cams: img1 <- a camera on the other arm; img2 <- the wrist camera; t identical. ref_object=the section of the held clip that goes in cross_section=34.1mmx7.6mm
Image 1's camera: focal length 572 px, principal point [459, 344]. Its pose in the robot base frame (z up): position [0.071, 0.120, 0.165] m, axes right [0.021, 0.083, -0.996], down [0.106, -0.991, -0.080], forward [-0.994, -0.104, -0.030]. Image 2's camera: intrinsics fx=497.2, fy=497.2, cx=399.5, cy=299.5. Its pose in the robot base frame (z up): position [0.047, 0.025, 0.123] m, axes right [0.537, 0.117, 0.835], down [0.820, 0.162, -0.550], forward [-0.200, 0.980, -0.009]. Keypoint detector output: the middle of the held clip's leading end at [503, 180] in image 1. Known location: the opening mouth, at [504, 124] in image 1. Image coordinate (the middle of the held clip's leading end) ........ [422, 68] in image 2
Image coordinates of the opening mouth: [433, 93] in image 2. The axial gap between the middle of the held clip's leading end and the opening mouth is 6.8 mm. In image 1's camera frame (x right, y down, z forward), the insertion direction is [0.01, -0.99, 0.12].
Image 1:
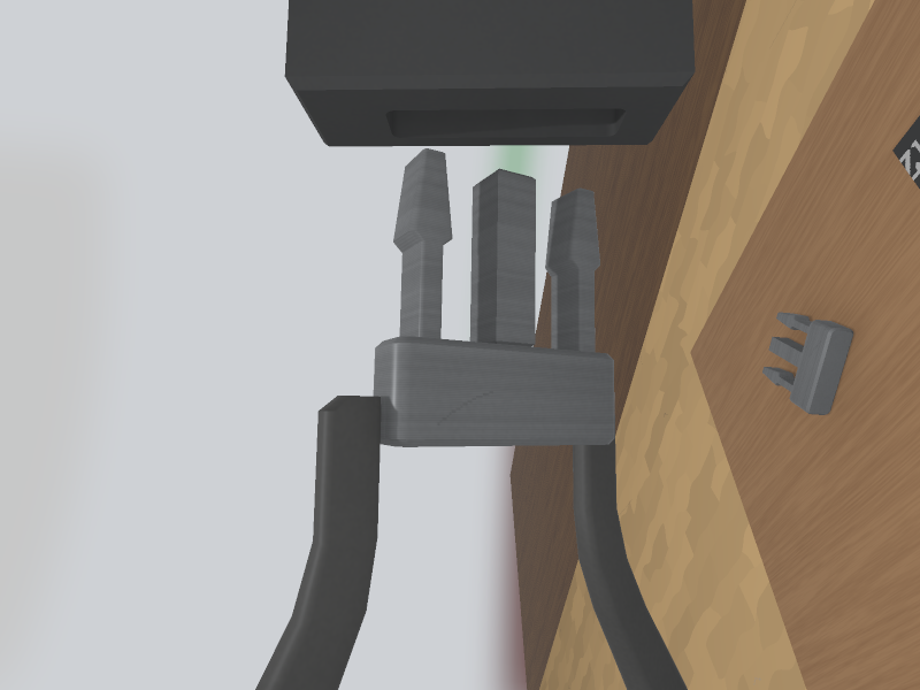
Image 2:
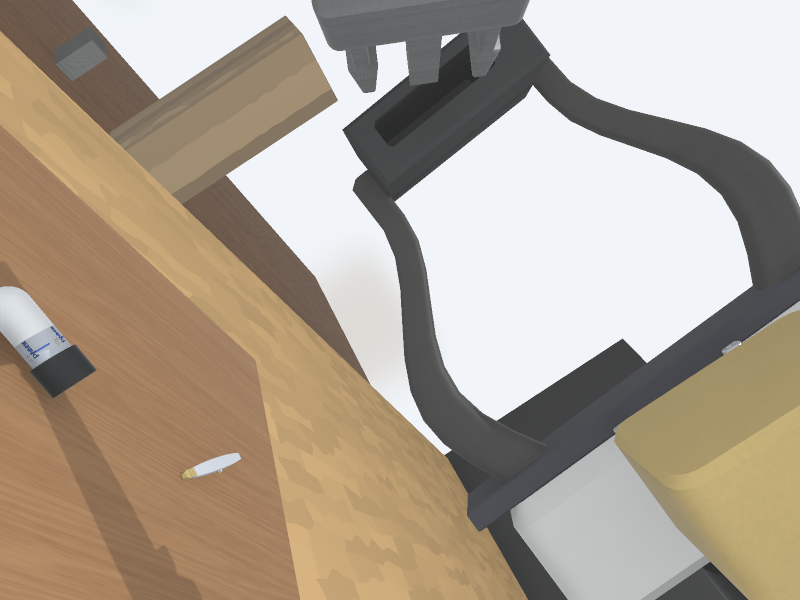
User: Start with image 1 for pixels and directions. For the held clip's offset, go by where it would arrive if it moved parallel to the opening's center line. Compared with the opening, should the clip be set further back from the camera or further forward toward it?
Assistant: Further forward
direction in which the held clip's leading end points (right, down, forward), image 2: [0.04, -0.06, 1.00]
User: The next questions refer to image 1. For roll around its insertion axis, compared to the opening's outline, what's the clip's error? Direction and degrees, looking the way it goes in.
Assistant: Clockwise 31°
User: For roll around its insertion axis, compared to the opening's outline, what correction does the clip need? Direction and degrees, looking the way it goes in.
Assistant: Counterclockwise 31°
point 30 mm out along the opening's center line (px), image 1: [503, 321]
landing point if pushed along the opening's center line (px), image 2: [422, 79]
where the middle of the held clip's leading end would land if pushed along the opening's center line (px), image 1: [503, 139]
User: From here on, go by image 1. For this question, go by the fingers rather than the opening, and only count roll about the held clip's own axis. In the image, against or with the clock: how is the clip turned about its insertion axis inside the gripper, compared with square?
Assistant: against the clock
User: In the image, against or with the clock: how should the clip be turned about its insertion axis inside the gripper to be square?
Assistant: with the clock
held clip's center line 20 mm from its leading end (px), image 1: [502, 305]
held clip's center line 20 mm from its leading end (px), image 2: [422, 29]
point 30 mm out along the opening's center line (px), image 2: [436, 40]
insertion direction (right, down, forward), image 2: [0.05, -0.06, 1.00]
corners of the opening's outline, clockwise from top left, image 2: [371, 123], [477, 37], [497, 63], [390, 149]
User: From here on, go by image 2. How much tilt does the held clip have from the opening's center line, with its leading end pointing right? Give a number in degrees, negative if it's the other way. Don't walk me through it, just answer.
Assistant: 0
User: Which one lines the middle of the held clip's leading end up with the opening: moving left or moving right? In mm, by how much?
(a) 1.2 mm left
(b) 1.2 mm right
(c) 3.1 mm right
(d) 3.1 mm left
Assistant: c
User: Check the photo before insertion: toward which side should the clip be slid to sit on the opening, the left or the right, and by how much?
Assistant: The right, 3.1 mm
